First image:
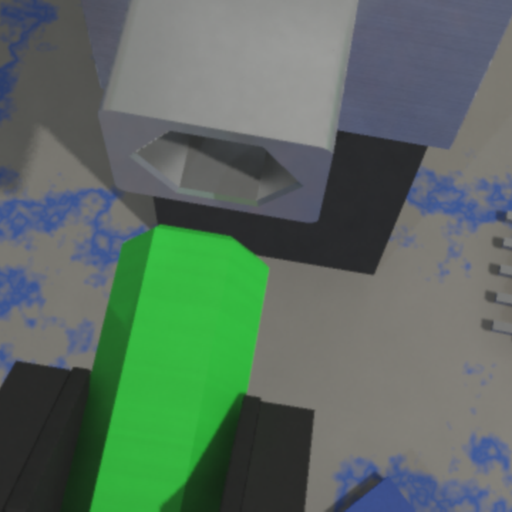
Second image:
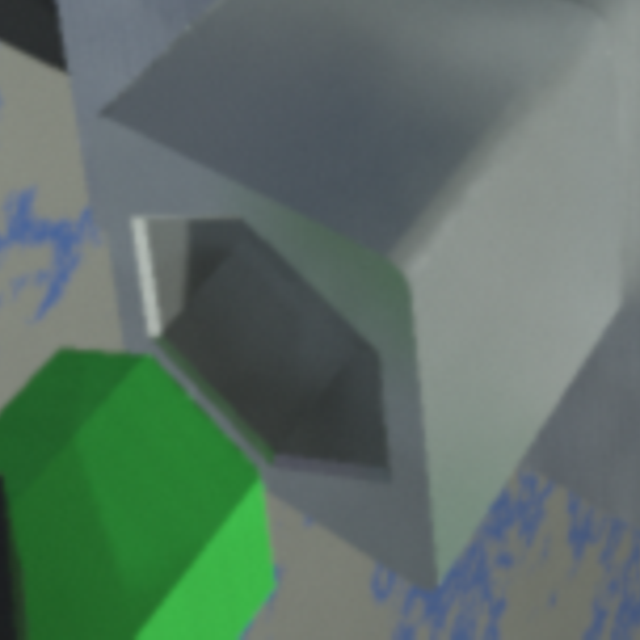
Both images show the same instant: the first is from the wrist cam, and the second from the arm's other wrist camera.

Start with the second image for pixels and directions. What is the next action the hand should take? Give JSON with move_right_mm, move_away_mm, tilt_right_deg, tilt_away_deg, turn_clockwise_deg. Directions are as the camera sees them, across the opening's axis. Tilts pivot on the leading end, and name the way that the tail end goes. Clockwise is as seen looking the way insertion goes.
{"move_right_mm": -0.2, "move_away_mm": 0.4, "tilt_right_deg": 0, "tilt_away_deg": 0, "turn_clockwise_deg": 0}
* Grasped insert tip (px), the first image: (197, 250)
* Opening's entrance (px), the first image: (216, 171)
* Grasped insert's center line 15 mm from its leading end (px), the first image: (170, 378)
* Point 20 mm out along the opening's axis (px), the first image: (182, 332)
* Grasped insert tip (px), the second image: (169, 454)
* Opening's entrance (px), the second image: (256, 344)
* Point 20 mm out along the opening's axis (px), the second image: (70, 569)
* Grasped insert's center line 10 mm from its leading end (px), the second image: (70, 574)
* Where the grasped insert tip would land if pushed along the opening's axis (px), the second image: (260, 344)
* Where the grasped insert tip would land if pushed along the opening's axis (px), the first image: (214, 169)
